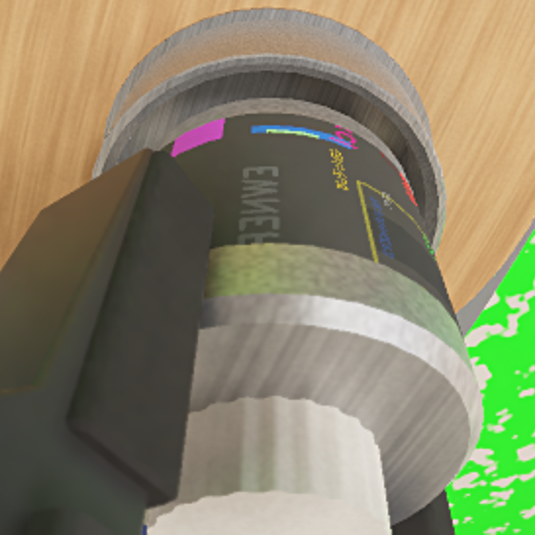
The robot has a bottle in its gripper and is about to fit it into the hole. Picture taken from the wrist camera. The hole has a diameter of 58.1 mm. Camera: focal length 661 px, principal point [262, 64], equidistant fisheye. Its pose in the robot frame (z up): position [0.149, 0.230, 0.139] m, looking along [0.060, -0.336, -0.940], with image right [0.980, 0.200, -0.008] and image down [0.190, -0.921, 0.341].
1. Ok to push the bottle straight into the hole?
Yes. It's lined up and straight, so slide it straight in.
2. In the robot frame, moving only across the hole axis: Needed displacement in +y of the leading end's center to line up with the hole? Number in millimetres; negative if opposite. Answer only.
-1
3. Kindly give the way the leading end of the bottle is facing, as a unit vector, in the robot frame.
[0.00, 0.01, -1.00]
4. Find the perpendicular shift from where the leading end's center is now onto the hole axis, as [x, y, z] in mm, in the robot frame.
[-0.2, -1.3, 0.0]
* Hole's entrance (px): [267, 226]
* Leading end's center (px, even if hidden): [270, 225]
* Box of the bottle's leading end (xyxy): [139, 104, 401, 321]
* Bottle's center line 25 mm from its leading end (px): [269, 320]
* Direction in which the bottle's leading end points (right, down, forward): [0.01, -0.35, 0.94]
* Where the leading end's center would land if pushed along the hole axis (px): [270, 220]
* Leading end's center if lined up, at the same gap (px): [267, 230]
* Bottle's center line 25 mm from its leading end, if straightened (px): [270, 319]
